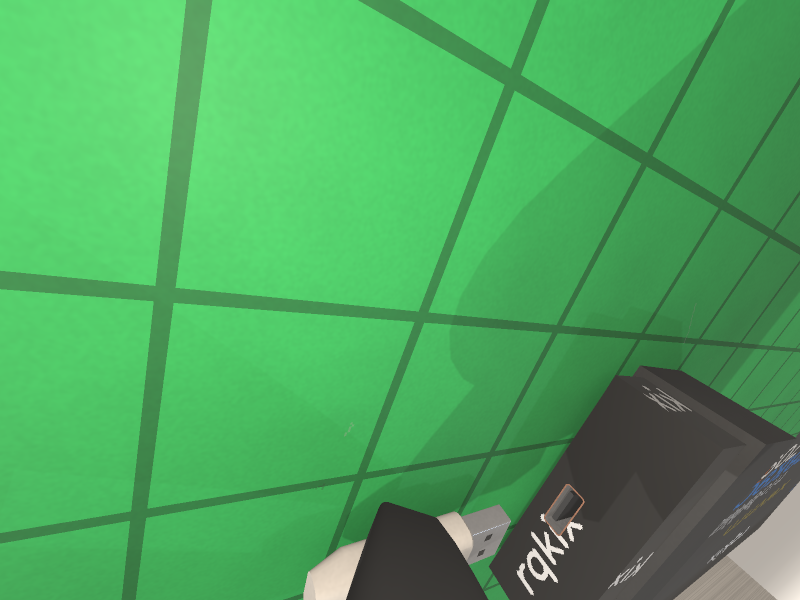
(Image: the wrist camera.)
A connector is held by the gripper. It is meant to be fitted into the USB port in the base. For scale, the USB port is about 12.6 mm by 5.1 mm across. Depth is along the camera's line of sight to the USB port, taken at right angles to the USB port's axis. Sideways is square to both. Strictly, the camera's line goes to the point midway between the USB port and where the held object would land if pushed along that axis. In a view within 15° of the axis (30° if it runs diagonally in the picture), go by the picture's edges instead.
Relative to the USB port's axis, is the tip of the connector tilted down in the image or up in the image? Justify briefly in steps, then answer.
Tip at x=497, y=529
30 mm back along its center line: x=384, y=570
If it were straight, that would be at x=392, y=557
The difference has a component of 11.3 px down in the image
At about 6.15 px/mm, that's 11.3 / 6.15 = 1.8 mm
Its tail end leans asin(1.8 / 30) = 3° that way, so its tip points up in the image
Answer: Up
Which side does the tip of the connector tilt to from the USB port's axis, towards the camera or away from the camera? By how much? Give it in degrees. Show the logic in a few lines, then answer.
If it were straight, the connector would be seen about 44° from end-on
It's seen about 53° from end-on
Its tail end leans 53 - 44 = 9° away from the camera, so its tip points towards the camera
Answer: 9° towards
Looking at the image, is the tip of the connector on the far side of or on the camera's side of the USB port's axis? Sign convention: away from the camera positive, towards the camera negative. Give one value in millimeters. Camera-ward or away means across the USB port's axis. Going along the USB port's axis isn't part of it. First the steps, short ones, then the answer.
Tip at x=497, y=529, USB port at x=563, y=509
Gap along the axis ≈ 20.8 mm
Pushed straight in, it lands at x=549, y=515
Its miss has a component of 15.0 px away from the camera
Scale that way ≈ 3.11 px/mm
Offset = 15.0 / 3.11 = 4.8 mm
Answer: 4.8
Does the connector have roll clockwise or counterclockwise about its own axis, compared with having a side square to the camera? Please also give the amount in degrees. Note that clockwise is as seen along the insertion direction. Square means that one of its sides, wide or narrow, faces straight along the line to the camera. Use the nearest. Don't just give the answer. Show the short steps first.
Across its tip, its midline runs from x=491, y=520 to x=503, y=538
Square to the camera, that would run from x=493, y=518 to x=501, y=539
So it's rolled about 26° counterclockwise
Answer: 26° counterclockwise
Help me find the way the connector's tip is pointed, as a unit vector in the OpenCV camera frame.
[0.87, 0.02, 0.49]
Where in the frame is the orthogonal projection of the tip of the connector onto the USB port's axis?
x=511, y=523
